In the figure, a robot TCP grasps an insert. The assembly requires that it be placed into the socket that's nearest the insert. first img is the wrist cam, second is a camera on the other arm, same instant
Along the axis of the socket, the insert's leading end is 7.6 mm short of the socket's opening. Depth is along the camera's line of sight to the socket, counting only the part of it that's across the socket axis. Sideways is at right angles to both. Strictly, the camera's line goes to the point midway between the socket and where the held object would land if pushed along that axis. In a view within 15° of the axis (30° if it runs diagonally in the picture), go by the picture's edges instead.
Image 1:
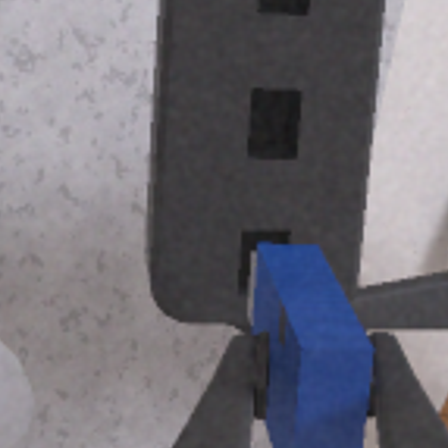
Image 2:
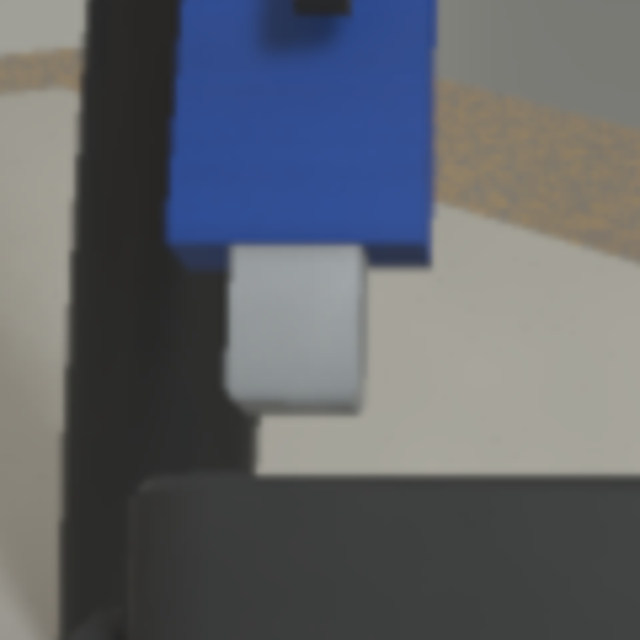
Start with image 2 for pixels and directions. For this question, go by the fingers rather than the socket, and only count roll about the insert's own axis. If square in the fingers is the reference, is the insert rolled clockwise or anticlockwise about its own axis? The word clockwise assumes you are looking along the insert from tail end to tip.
clockwise
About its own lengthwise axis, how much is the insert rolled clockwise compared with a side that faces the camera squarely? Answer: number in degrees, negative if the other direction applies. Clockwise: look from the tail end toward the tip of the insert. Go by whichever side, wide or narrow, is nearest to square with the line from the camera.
8
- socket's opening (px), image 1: (263, 263)
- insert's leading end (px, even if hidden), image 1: (270, 280)
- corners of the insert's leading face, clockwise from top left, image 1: (252, 252), (292, 253), (287, 308), (248, 307)
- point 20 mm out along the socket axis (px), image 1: (282, 307)
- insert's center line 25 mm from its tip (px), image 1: (295, 340)
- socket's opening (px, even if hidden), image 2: (297, 499)
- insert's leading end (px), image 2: (297, 408)
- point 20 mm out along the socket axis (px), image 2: (304, 262)
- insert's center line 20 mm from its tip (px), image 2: (304, 175)
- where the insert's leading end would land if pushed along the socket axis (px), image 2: (294, 499)
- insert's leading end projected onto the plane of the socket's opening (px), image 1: (263, 265)
